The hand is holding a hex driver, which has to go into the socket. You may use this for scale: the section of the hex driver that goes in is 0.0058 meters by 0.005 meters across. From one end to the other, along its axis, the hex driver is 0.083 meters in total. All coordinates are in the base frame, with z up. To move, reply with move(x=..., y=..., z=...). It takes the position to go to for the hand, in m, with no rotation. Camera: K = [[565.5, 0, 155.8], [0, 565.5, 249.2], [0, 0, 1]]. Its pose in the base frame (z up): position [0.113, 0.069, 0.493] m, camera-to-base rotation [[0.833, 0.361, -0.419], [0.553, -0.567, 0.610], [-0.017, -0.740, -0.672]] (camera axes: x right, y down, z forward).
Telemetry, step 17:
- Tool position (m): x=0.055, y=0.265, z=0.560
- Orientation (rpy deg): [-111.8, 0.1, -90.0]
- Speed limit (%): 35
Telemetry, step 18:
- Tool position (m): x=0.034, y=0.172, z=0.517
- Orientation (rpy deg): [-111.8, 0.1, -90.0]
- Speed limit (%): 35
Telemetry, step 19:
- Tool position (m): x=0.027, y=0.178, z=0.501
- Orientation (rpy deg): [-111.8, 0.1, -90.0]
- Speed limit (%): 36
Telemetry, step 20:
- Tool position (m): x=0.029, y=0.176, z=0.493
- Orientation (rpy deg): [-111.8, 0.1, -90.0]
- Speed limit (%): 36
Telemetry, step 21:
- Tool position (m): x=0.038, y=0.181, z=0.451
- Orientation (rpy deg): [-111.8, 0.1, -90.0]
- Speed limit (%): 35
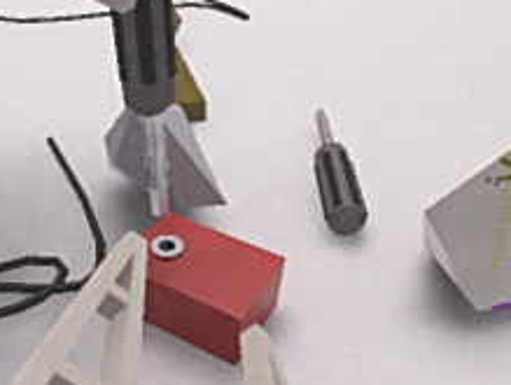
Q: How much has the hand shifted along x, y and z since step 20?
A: x=0.009, y=0.005, z=-0.042

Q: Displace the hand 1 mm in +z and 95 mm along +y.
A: move(x=0.038, y=0.276, z=0.452)
